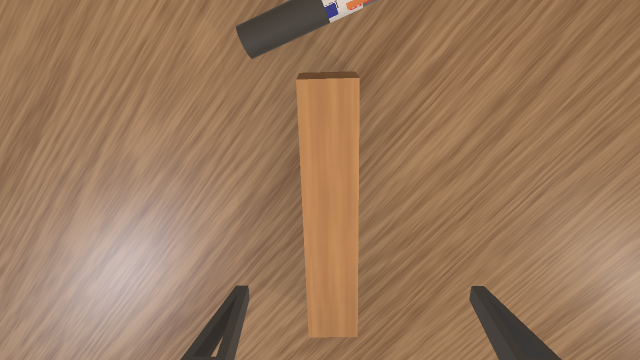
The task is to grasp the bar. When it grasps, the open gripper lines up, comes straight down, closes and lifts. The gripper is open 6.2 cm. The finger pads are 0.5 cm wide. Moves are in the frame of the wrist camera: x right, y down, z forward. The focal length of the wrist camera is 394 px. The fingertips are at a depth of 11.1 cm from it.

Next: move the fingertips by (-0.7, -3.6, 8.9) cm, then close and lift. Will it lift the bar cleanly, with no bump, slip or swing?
Yes

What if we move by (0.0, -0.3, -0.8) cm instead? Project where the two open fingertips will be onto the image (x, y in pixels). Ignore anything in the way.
(243, 291) and (482, 291)

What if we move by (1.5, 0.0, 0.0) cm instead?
(303, 292) and (524, 292)

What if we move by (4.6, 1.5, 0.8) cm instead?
(406, 335) and (614, 335)

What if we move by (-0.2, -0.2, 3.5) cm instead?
(261, 260) and (429, 260)
